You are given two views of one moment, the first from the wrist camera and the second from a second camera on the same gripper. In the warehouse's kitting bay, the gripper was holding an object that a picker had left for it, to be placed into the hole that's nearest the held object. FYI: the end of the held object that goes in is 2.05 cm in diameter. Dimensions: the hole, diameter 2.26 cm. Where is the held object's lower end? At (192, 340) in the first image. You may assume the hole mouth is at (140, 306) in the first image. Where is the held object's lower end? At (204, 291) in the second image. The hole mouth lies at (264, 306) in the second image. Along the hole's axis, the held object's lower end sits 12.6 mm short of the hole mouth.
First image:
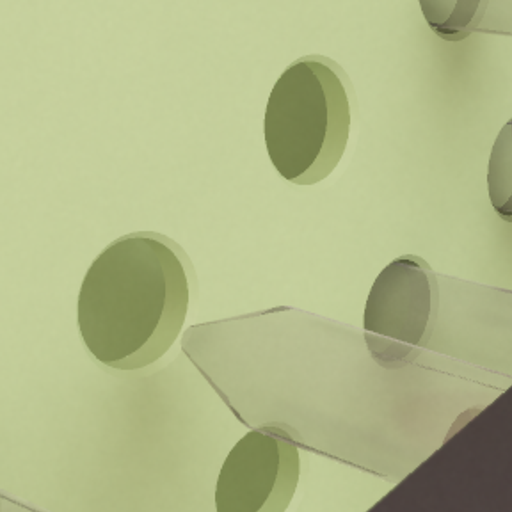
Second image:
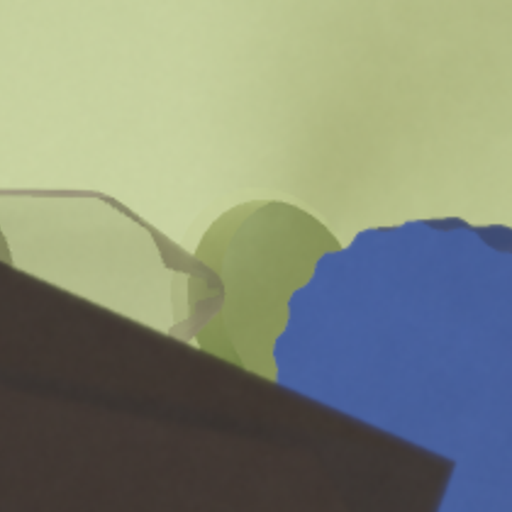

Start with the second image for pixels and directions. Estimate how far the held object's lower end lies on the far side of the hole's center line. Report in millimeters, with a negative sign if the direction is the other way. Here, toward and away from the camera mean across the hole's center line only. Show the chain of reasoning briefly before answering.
The second image: tip at (204, 291), hole at (264, 306)
The first image: tip at (192, 340), hole at (140, 306)
Let g be the gap along the axis, d the offset away from the second image's camera, and s the offset downward in the second image
s ≈ -2.2 mm
In the second image it looks 5.7 mm out along the axis: 0.59 g + 0.81 d + 0.01 s = 5.7
In the first image it looks 2.9 mm across the axis (down is positive): -0.92 d - 0.39 s = 2.9
Solving: g = 12.7 mm, d = -2.2 mm
Answer: -2.2
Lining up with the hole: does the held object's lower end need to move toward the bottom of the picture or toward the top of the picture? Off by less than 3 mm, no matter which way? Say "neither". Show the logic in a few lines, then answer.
Tip at (204, 291), hole at (264, 306)
Gap along the axis ≈ 12.6 mm
Pushed straight in, it lands at (277, 283)
Its miss has a component of 21.4 px toward the top of the picture
Scale that way ≈ 9.66 px/mm
Offset = 21.4 / 9.66 = 2.2 mm
Answer: neither
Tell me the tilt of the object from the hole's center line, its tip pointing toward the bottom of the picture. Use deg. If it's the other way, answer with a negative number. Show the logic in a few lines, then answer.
Tip at (204, 291)
10 mm back along its center line: (141, 295)
If it were straight, that would be at (141, 299)
The difference has a component of 4.0 px toward the top of the picture
At about 10.49 px/mm, that's 4.0 / 10.49 = 0.4 mm
Its rear end leans asin(0.4 / 10) = 2° that way, so its tip points toward the bottom of the picture
Answer: 2
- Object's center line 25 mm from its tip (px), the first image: (306, 380)
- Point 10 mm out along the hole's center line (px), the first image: (181, 318)
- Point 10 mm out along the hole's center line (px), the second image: (206, 313)
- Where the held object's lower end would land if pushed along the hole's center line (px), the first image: (141, 323)
